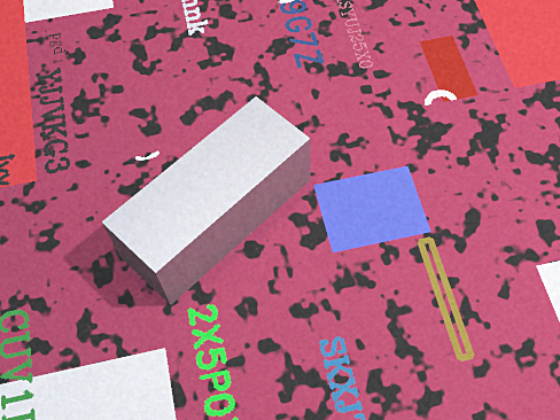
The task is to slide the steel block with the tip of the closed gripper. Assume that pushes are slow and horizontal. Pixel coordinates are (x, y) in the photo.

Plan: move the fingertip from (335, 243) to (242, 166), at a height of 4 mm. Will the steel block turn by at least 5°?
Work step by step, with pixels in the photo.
In the photo, it goes mostly left.
The center of mass is at (214, 199). Projected to the push's height, it's at (217, 211).
The push's line passes above the center of mass.
Pushing left, above the center of mass, turns it counterclockwise.
Answer: Yes.
